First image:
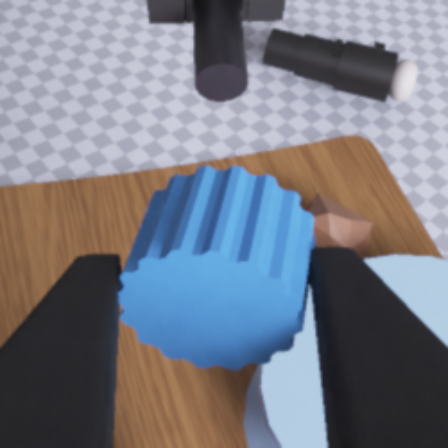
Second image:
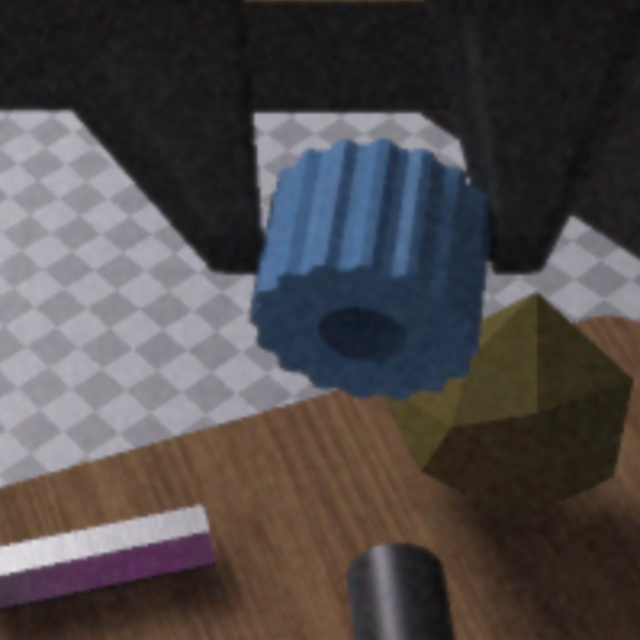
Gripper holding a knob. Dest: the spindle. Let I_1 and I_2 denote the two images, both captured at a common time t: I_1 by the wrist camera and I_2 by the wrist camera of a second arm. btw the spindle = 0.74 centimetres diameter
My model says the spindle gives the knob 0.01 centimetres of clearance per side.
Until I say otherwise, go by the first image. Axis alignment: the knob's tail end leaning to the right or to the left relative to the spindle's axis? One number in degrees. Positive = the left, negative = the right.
+12
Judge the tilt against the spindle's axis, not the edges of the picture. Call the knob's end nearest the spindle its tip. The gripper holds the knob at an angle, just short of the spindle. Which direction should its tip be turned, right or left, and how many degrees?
Left, 12 degrees
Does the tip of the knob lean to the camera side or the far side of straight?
It leans to the far side, by 11°.
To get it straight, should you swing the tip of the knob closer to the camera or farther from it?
closer
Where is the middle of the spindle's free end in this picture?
(221, 83)
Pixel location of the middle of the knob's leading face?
(230, 229)
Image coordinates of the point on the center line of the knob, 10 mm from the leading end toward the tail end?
(214, 290)
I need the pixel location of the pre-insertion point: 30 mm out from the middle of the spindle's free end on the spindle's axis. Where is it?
(231, 265)
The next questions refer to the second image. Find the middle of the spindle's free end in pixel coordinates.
(395, 575)
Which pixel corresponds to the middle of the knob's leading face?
(362, 334)
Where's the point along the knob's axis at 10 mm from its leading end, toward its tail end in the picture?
(376, 241)
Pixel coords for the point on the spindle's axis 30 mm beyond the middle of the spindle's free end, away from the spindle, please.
(356, 293)
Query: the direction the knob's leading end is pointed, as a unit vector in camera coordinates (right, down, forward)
[-0.21, 0.71, -0.67]
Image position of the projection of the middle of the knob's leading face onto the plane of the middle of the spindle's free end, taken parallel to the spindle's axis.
(395, 574)
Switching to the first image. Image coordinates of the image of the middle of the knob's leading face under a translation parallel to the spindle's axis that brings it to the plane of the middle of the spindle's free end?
(221, 82)
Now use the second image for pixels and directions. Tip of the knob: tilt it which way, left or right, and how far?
14° to the right
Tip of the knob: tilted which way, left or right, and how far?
14° to the left
